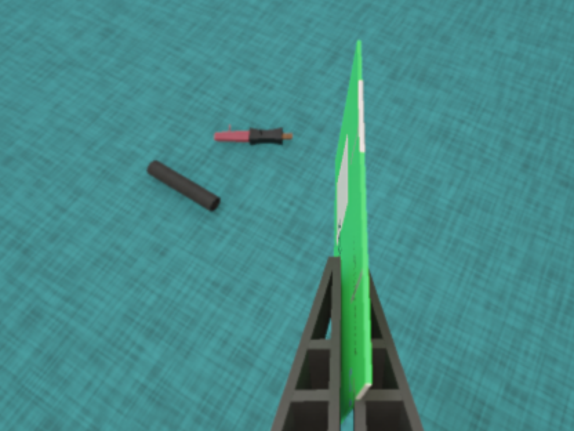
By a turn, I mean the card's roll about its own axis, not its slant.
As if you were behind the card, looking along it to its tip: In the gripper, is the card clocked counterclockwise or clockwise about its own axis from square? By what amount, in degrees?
clockwise, 7°
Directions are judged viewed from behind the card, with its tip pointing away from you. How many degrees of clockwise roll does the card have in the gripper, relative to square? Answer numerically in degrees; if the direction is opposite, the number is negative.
+7
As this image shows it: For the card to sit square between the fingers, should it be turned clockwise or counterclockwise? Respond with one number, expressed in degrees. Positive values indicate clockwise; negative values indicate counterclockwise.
-7
